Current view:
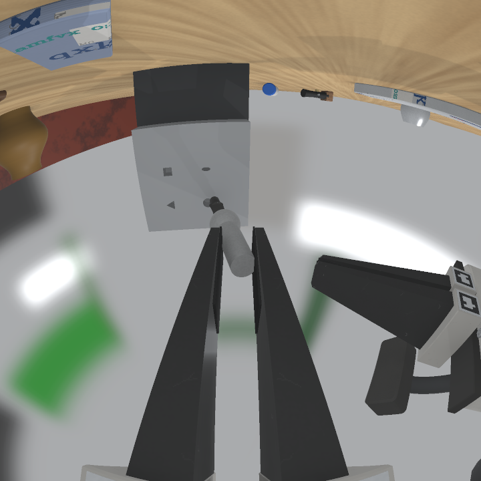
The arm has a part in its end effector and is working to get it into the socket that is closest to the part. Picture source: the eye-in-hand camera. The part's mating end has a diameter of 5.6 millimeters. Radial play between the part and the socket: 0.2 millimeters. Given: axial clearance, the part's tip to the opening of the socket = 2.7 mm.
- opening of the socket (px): (207, 202)
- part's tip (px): (214, 200)
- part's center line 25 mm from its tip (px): (221, 217)
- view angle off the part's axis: 20 deg
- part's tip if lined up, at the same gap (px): (207, 204)
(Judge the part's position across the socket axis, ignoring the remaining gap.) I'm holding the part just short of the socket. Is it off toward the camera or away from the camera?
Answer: It's off toward the camera.
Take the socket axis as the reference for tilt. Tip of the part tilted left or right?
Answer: Left
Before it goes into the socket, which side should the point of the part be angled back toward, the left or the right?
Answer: It should be angled back toward the right.
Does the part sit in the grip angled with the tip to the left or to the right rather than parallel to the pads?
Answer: left
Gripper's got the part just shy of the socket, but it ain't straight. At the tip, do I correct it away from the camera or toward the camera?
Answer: Toward
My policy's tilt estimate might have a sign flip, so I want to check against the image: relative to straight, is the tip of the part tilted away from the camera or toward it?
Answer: The tip is tilted away from the camera.
